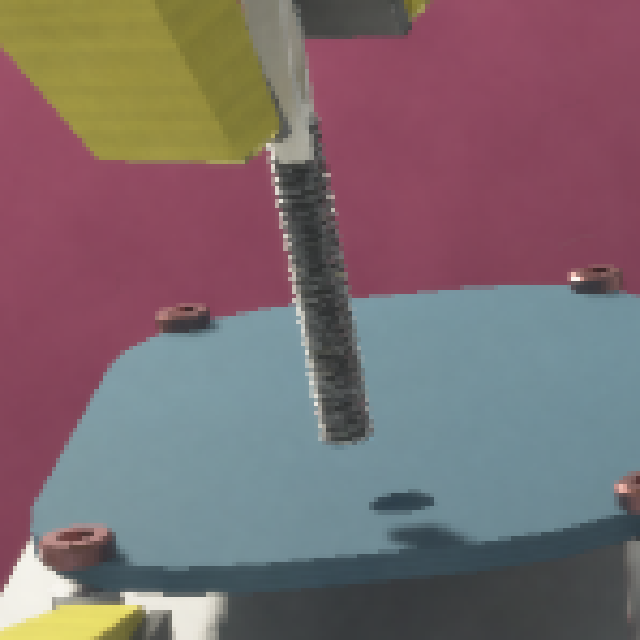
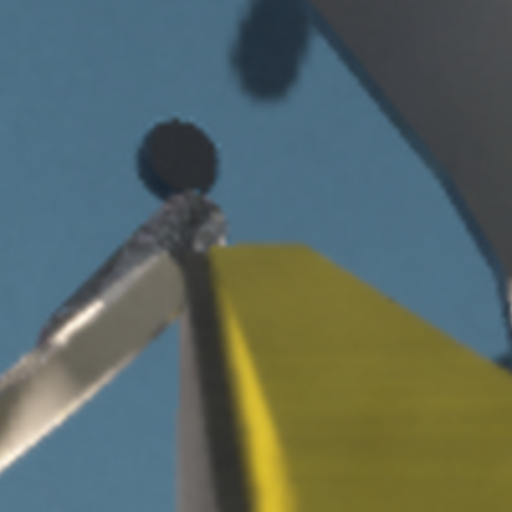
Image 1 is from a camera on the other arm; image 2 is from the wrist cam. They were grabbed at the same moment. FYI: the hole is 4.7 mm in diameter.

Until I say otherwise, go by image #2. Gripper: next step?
Swing the gripped object's rear end 5° to the left, pivoting on its tip. Shift the gripped object 3 mm to the left and 2 mm toward the top of the picture. Then guide it straight in.
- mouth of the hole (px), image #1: (403, 502)
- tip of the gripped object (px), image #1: (348, 437)
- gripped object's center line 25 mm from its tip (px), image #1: (284, 85)
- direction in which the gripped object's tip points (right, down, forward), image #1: [0.11, 0.88, 0.46]
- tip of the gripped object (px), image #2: (193, 226)
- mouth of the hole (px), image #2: (177, 161)
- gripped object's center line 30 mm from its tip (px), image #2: (32, 398)
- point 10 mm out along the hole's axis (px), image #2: (115, 207)
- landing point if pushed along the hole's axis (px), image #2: (224, 200)
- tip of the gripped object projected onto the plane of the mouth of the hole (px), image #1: (357, 509)
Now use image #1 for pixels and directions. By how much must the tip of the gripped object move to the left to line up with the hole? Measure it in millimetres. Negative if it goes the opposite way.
-3
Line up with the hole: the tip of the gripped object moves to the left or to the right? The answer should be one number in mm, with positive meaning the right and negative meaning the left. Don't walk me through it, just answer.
3
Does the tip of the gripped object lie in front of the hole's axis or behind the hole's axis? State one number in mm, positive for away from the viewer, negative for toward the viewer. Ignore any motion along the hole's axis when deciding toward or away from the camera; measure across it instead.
0
